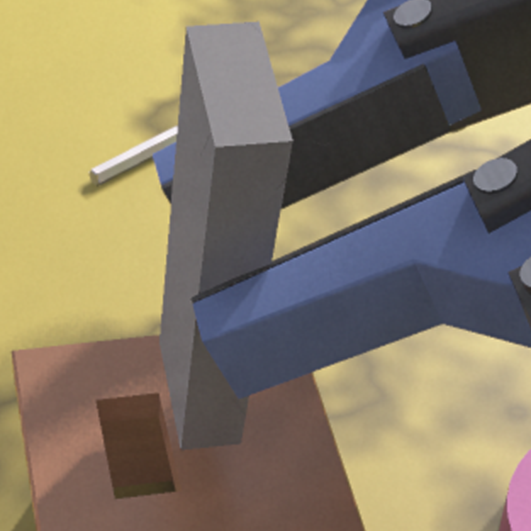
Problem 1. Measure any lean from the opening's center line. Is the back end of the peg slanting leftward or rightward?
It slants rightward.

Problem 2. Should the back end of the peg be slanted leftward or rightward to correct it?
It should be slanted leftward.

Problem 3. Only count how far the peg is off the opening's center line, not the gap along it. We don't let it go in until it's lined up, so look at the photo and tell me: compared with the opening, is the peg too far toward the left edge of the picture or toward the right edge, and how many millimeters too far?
Toward the right edge, 8 mm

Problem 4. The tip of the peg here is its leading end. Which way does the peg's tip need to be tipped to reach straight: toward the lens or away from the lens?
Toward the lens, by 10°.

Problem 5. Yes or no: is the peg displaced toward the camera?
No

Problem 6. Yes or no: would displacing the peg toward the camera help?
Yes
